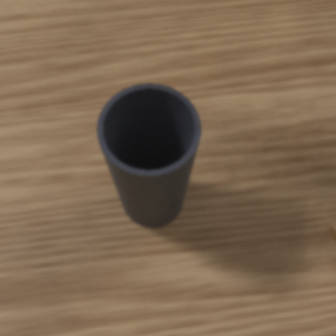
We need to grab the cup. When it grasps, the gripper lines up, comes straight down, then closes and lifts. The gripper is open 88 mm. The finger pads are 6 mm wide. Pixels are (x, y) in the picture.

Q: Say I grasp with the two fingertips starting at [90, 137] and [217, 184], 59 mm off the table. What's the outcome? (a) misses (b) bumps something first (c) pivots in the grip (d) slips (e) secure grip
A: e
